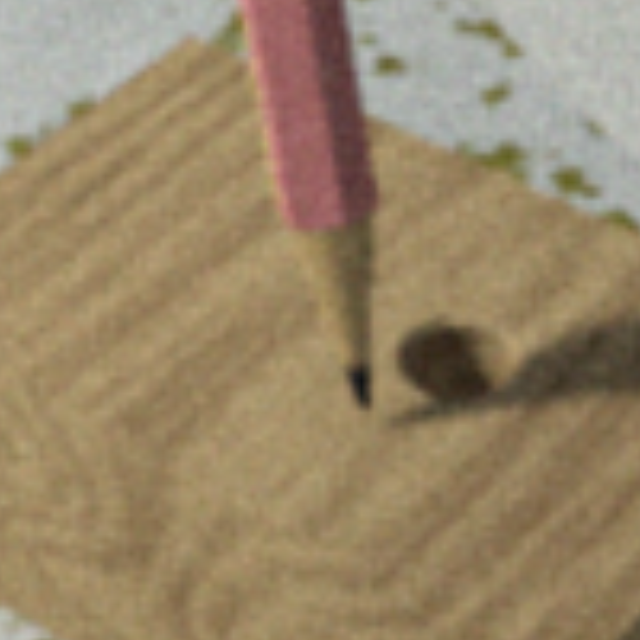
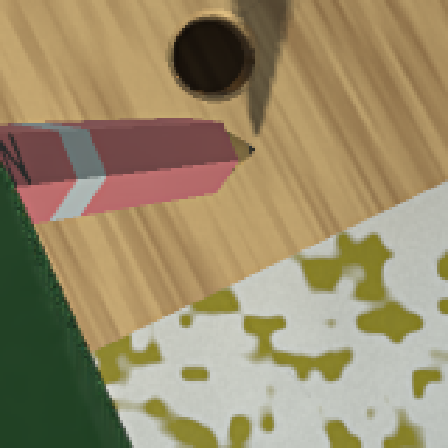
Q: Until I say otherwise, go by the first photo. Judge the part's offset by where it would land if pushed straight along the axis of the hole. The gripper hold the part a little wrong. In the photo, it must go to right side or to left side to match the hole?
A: Right side

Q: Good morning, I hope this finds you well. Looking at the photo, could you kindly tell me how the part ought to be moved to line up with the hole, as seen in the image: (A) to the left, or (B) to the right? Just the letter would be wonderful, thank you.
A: B

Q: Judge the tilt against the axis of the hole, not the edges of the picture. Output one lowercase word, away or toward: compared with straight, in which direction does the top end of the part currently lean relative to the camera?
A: away

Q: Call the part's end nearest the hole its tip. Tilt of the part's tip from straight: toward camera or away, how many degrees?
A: Toward, 19°

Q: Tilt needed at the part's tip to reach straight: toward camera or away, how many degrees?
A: Away, 19°

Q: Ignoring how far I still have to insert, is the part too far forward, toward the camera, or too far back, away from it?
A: It's too far forward.

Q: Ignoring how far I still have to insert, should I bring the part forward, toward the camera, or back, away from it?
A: I should bring it back.

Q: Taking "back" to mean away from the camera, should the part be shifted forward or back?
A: back

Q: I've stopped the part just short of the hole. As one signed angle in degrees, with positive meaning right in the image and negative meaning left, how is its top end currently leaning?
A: -8°

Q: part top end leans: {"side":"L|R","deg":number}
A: {"side":"L","deg":8}

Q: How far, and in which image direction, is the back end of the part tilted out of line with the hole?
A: 8° to the left
